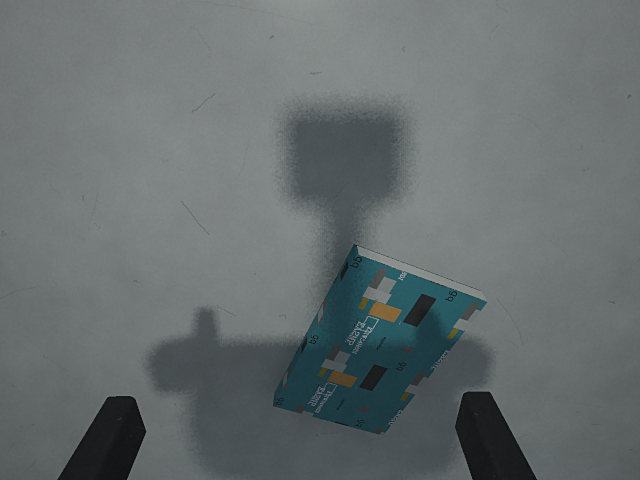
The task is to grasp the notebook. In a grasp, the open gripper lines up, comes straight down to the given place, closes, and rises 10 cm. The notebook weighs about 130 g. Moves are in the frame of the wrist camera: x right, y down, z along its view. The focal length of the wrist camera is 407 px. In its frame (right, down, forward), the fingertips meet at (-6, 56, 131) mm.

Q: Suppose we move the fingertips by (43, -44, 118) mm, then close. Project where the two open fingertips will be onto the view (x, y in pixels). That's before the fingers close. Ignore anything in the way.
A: (296, 260) and (463, 258)

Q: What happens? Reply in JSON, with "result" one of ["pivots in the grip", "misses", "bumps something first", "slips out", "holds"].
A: {"result": "slips out"}

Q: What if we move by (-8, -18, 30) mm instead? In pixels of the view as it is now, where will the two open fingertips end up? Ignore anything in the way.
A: (154, 338) and (412, 335)

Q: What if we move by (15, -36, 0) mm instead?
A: (186, 305) and (503, 301)
